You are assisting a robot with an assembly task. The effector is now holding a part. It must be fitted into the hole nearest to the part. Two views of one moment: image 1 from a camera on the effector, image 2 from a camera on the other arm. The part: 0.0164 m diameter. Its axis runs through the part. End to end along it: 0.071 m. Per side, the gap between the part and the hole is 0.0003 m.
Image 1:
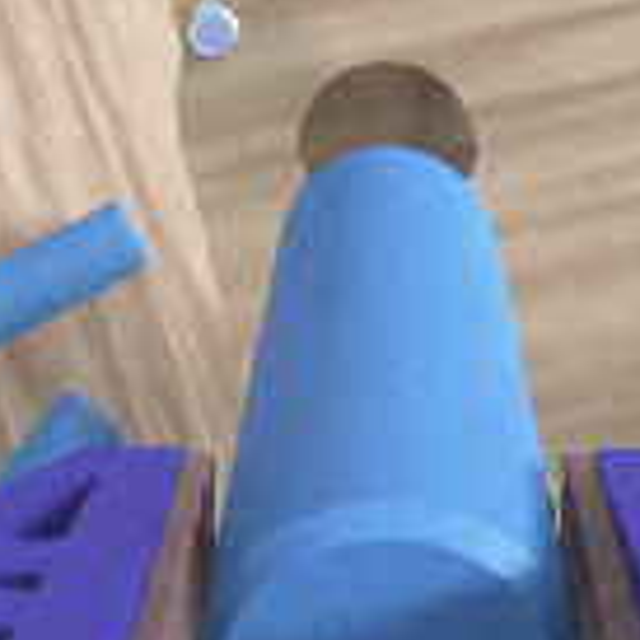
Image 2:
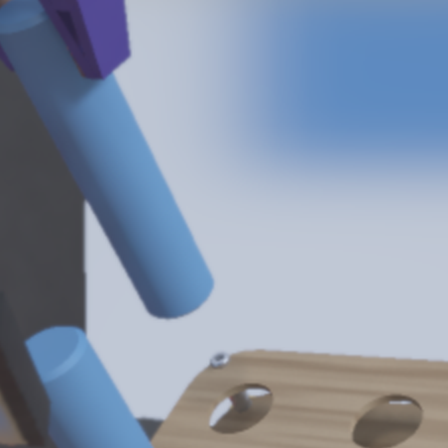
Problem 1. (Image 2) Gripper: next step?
It's lined up and straight, so guide it straight in.

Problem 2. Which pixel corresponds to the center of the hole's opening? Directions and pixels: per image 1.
[386, 149]

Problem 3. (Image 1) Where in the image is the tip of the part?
[386, 247]

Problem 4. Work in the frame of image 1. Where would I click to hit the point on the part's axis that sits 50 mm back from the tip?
[387, 496]

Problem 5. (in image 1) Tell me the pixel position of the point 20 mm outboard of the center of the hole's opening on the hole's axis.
[386, 198]

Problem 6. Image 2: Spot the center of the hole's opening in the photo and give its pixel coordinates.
[239, 408]

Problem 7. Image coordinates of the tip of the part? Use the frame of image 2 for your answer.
[181, 297]

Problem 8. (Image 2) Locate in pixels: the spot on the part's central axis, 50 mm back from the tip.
[81, 103]

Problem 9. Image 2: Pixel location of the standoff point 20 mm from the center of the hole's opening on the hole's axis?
[208, 347]

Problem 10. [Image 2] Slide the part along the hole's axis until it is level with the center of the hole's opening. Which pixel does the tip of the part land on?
[238, 409]

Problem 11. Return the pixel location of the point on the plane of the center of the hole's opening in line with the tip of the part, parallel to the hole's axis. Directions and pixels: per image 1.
[386, 153]

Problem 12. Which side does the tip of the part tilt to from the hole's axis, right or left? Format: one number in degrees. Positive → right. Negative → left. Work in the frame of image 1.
0
